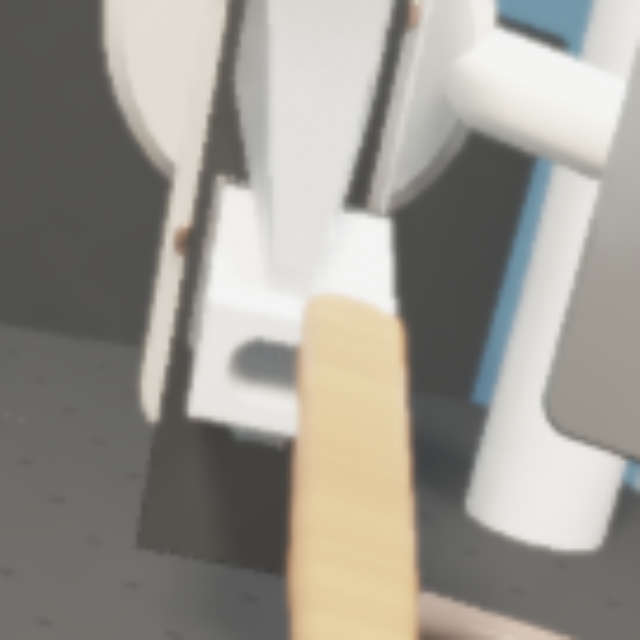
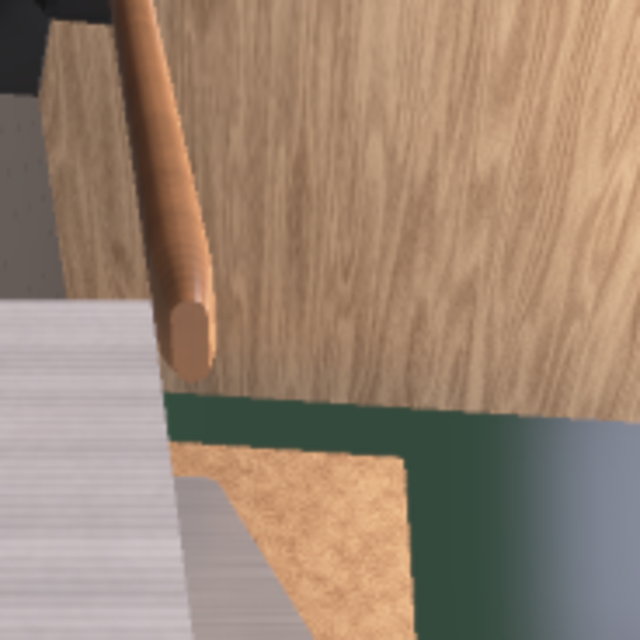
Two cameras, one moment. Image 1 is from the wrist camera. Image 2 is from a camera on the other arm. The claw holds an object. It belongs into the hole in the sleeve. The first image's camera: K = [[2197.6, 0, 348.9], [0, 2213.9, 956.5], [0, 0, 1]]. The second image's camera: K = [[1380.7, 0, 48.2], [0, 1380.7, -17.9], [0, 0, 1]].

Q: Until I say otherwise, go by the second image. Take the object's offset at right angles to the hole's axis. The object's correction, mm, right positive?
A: -9.2 mm

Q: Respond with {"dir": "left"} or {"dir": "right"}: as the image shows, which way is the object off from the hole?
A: {"dir": "right"}

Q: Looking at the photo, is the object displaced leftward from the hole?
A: No

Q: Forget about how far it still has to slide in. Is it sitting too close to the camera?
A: Yes

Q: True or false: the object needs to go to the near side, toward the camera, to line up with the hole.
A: False
